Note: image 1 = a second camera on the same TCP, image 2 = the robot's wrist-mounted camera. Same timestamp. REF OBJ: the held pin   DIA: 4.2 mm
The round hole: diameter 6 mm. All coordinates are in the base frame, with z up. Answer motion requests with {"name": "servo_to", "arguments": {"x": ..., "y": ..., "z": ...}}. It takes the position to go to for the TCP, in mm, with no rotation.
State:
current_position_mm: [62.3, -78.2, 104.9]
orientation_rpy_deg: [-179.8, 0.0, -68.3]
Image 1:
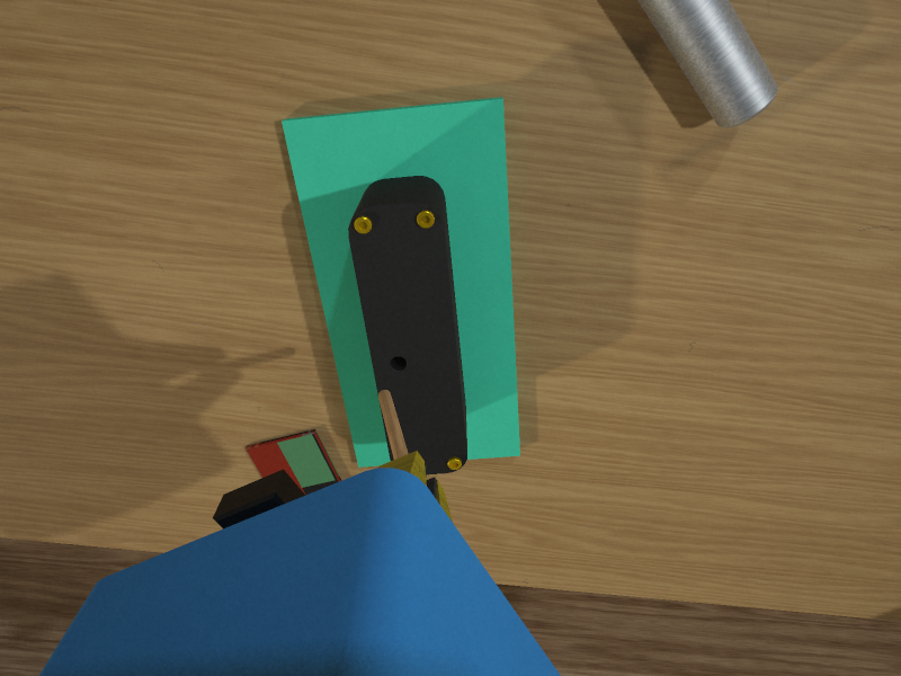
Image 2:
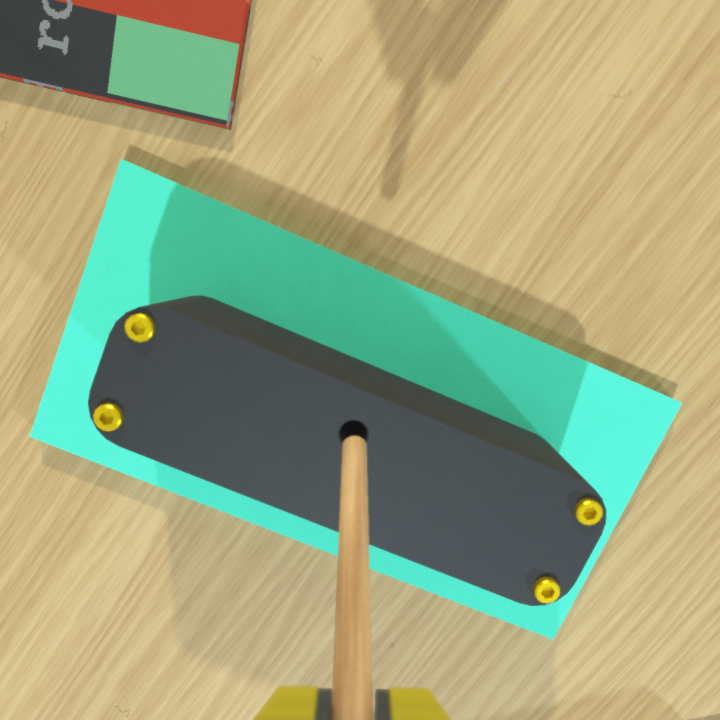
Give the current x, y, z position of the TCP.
[62.3, -78.2, 104.9]
